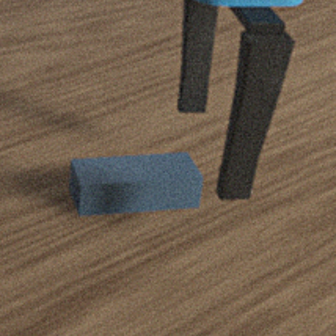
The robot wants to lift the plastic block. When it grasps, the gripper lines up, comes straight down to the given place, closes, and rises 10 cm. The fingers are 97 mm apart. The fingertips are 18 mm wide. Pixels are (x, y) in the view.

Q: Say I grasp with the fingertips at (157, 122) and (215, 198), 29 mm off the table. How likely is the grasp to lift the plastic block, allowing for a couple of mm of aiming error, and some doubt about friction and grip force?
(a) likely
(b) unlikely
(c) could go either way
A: b
